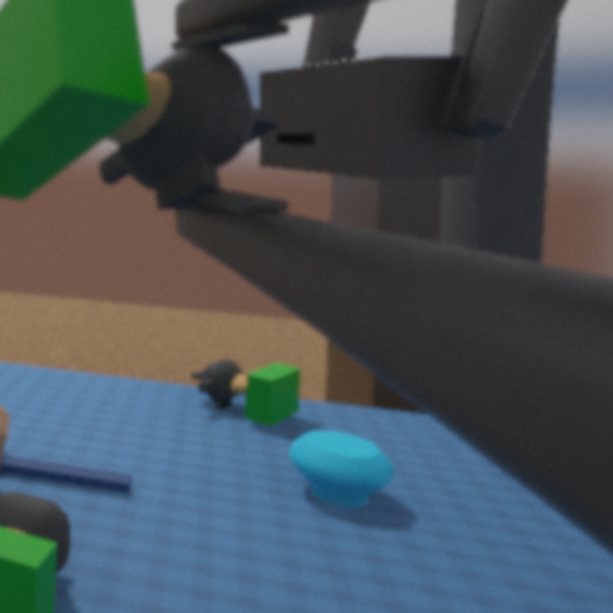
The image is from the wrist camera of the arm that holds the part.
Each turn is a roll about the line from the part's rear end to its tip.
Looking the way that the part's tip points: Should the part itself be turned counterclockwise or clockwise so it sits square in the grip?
clockwise

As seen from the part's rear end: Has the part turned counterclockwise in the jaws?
yes
